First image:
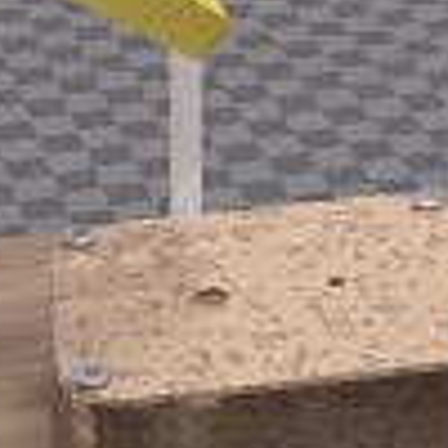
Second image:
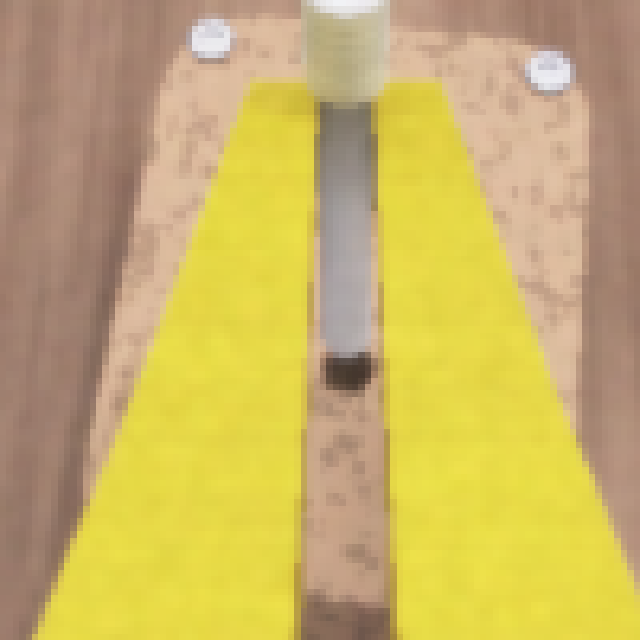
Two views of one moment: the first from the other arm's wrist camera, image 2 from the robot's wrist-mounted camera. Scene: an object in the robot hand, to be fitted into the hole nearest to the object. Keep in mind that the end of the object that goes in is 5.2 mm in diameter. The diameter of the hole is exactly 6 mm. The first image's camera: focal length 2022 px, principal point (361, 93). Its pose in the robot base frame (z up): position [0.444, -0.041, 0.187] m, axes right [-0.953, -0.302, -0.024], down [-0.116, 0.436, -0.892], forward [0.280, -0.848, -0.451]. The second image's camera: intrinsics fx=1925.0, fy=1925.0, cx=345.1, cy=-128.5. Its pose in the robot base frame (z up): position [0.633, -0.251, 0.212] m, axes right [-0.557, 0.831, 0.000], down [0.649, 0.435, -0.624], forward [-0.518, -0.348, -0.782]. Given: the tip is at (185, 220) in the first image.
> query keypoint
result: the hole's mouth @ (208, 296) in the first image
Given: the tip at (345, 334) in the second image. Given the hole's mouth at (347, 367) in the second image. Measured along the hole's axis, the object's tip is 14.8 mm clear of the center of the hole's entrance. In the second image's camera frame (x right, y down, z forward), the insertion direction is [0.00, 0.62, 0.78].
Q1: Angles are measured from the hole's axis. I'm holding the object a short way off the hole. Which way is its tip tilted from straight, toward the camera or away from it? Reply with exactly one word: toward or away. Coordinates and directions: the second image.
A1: toward
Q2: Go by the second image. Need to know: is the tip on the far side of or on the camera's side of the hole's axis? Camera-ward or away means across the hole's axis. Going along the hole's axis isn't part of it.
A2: Camera's side
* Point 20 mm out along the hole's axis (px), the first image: (201, 190)
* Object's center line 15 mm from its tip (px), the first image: (185, 138)
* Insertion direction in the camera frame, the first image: [0.02, 0.89, 0.45]
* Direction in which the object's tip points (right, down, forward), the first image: [-0.04, 0.90, 0.43]
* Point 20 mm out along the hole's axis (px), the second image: (347, 287)
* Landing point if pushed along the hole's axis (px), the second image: (345, 392)
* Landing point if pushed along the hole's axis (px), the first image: (191, 298)
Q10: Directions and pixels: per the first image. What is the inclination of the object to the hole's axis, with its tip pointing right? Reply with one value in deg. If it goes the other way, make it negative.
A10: -3.7
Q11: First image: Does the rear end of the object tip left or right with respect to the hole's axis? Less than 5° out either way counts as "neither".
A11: neither
